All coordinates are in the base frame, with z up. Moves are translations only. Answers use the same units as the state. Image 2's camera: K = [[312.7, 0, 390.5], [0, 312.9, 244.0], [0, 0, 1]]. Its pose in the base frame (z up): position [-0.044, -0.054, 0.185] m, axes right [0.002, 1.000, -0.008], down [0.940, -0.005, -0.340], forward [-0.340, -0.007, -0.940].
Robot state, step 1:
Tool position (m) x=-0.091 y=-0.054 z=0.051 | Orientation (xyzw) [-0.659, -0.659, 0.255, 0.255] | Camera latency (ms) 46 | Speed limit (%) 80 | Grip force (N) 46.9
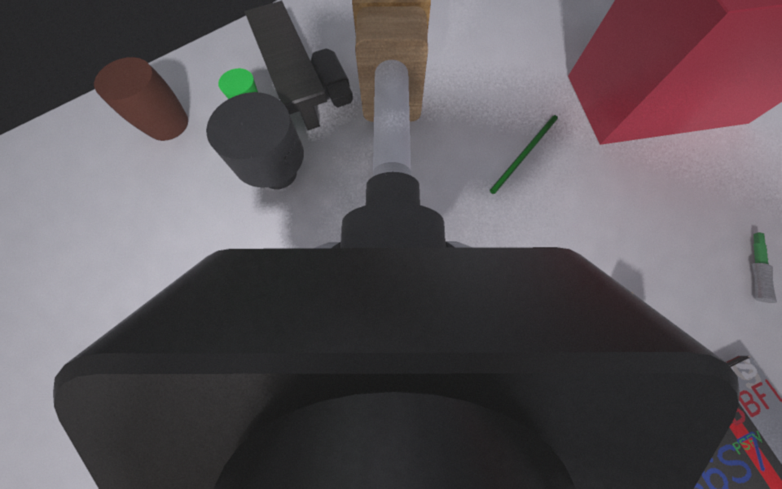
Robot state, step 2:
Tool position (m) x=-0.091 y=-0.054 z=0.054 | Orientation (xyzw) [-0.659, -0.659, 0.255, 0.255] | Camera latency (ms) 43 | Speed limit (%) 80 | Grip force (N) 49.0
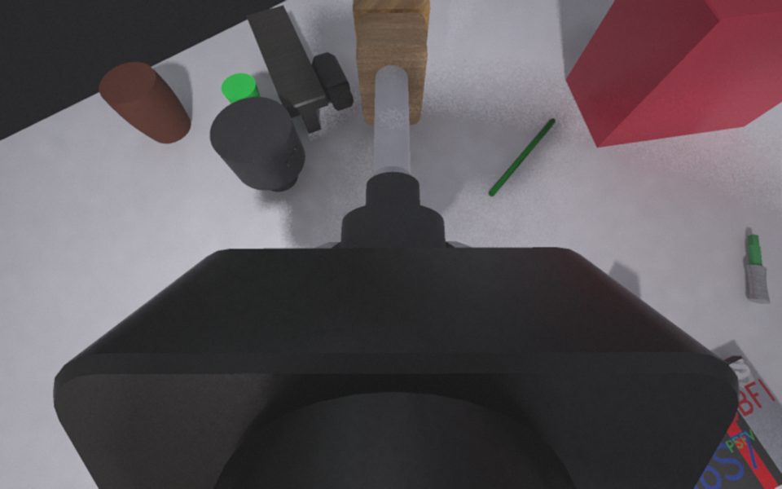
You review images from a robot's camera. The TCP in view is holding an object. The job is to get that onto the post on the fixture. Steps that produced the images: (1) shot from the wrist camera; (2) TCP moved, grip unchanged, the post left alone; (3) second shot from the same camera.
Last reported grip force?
49.0 N
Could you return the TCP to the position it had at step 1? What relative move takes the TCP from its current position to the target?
x=0.000 y=0.000 z=-0.003
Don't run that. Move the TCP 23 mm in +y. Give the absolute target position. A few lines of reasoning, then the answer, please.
Now at x=-0.091 y=-0.054 z=0.054
Move by x=0.000 y=0.023 z=0.000
x: -0.091 + 0.000 = -0.091
y: -0.054 + 0.023 = -0.031
z: 0.054 + 0.000 = 0.054
=> x=-0.091 y=-0.031 z=0.054
